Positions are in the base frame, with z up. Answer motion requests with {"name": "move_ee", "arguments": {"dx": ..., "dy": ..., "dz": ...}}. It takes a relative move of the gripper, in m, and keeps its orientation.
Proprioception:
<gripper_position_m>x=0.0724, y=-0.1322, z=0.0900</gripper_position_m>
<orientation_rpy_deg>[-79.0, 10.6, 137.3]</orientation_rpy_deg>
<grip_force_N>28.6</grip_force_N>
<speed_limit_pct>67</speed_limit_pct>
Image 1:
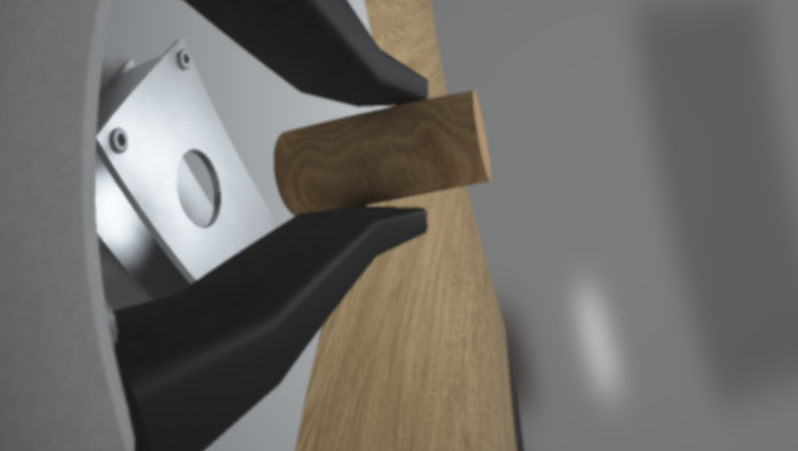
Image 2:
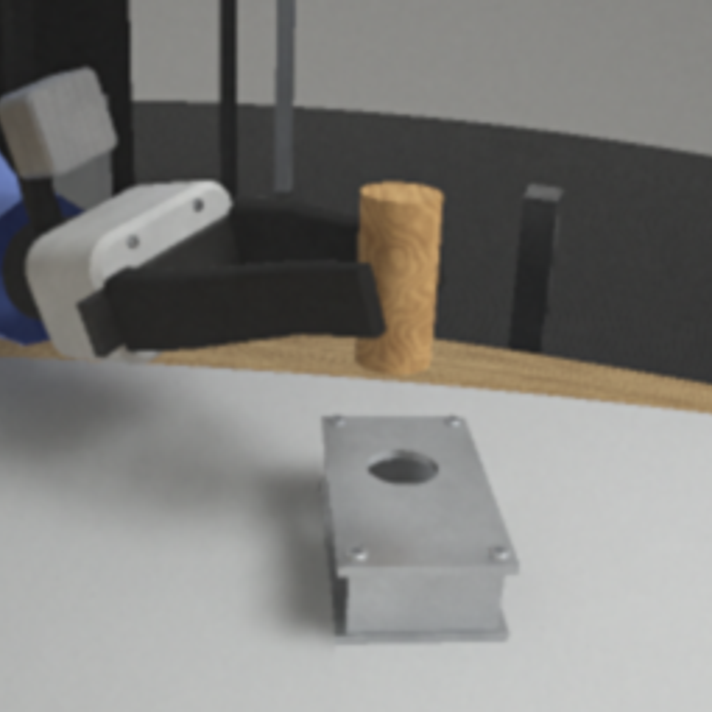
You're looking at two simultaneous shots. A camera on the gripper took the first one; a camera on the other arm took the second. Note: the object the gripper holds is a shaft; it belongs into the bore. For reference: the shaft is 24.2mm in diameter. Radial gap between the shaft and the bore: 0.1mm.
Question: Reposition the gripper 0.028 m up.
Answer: {"name": "move_ee", "arguments": {"dx": 0.0000, "dy": 0.0000, "dz": 0.0280}}
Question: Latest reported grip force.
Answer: 28.6 N
